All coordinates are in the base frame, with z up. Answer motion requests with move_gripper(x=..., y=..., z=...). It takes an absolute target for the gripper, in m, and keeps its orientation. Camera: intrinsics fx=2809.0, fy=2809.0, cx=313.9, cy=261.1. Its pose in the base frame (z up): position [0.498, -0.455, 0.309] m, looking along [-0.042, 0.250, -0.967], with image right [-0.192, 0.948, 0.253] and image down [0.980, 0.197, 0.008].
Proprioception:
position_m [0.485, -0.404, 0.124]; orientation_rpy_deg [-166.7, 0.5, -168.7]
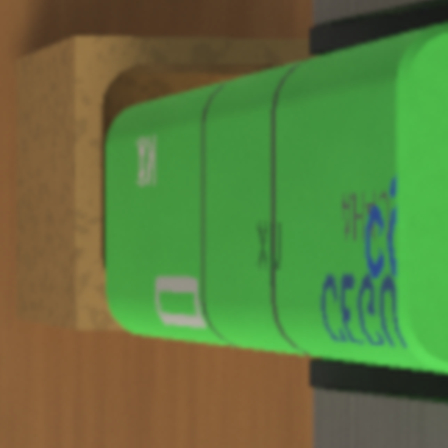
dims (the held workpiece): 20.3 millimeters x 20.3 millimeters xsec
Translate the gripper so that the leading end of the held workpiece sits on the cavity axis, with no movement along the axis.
move_gripper(x=0.481, y=-0.403, z=0.124)
